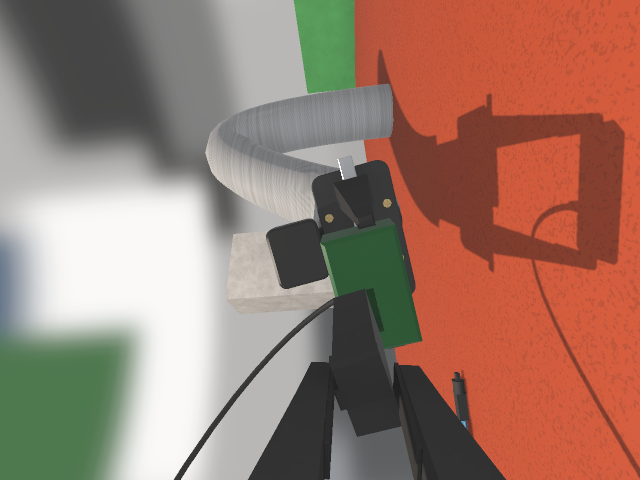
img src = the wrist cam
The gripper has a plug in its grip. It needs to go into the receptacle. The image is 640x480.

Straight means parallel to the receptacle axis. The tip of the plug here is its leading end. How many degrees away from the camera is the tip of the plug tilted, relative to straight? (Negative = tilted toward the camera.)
-3°
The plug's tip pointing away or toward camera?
toward
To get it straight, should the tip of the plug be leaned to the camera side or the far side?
Lean it 3° to the far side.
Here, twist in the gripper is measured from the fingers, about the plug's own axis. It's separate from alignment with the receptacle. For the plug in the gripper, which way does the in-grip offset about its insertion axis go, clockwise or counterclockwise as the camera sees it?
counterclockwise
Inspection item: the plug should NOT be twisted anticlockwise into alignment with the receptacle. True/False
True
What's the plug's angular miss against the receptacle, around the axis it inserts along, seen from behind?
4 degrees counterclockwise
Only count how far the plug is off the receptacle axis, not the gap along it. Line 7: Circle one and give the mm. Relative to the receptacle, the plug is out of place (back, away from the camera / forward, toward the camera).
Forward, toward the camera, 8 mm
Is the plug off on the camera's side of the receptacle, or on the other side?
the camera's side
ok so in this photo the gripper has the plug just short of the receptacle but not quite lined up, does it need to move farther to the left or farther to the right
farther to the right
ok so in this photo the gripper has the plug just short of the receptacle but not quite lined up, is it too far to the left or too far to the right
too far to the left
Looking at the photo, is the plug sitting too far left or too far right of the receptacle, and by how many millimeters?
Too far left, 2 mm
